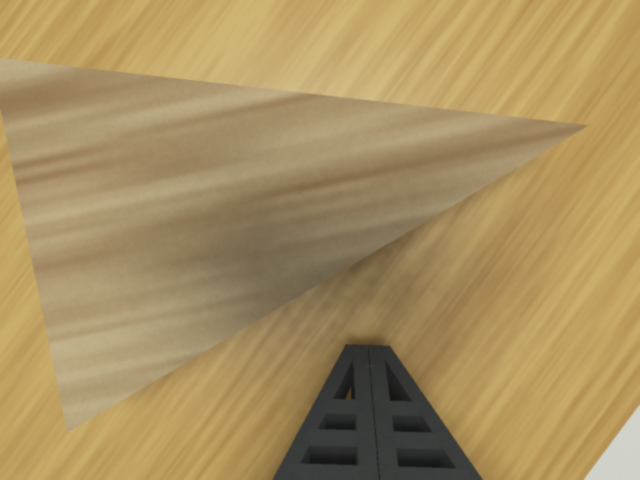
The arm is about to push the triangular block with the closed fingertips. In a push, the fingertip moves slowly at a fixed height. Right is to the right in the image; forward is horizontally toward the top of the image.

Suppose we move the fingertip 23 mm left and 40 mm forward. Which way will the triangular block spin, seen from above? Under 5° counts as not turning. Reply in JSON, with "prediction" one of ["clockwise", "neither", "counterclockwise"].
{"prediction": "counterclockwise"}

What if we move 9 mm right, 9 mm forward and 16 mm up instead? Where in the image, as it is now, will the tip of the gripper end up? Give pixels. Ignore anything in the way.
(420, 330)

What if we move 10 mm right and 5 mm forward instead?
(410, 332)
